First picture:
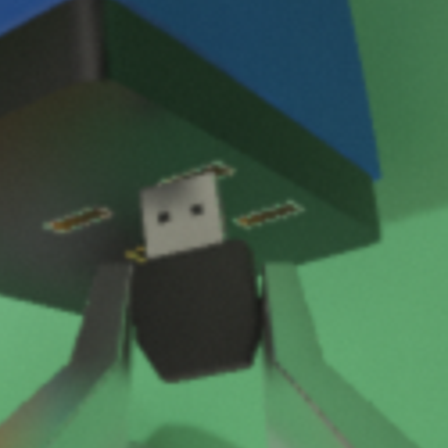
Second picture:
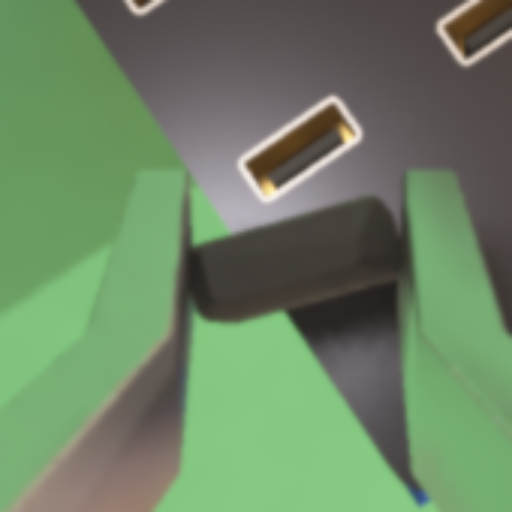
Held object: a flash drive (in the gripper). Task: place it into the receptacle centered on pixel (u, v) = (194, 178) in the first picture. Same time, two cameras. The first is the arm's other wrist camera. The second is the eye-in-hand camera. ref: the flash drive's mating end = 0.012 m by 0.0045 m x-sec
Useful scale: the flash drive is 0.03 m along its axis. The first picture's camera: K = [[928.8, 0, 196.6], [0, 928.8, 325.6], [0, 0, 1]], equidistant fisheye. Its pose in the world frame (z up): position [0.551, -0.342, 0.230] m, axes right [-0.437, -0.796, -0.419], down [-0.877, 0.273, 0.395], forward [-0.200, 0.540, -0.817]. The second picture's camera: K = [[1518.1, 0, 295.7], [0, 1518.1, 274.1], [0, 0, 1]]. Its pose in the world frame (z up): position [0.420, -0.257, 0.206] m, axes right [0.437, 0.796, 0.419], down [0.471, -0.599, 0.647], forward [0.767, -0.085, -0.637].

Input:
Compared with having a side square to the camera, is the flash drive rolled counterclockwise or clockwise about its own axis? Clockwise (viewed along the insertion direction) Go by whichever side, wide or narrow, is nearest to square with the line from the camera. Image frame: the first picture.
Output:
counterclockwise

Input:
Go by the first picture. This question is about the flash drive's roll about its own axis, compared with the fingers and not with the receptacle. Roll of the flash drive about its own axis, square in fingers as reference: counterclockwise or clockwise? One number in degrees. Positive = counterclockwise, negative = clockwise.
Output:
15

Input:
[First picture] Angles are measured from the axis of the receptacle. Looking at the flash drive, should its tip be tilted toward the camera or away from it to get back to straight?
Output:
toward

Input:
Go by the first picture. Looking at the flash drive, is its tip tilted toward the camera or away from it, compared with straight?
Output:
away

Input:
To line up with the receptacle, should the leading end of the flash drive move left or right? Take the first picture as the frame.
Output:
right

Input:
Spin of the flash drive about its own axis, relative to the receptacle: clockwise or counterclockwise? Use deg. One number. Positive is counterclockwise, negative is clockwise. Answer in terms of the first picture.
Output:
-19

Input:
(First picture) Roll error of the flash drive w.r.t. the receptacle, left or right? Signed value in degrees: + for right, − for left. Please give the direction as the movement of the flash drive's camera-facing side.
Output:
19

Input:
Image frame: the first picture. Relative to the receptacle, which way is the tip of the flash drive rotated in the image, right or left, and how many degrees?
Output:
Left, 2 degrees

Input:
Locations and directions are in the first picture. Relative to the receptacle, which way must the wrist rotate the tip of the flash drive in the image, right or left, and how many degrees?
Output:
Right, 2 degrees

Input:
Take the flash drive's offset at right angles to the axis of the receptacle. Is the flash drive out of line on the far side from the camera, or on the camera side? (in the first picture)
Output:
On the camera side, 14.3 mm.

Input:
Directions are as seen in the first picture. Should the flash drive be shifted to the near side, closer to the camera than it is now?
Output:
No
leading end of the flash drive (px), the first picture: [179, 185]
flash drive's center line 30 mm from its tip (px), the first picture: [206, 371]
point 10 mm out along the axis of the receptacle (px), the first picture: [200, 232]
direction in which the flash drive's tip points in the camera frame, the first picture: [-0.13, -0.95, 0.27]
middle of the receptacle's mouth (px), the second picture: [299, 149]
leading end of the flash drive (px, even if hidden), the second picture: [322, 272]
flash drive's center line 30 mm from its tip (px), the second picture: [280, 255]
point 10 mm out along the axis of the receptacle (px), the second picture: [291, 133]
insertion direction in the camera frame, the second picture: [0.09, 0.08, 0.99]
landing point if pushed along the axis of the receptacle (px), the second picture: [326, 277]
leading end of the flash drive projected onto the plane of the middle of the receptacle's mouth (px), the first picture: [175, 144]

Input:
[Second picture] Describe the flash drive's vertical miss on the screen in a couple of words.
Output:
Too far down
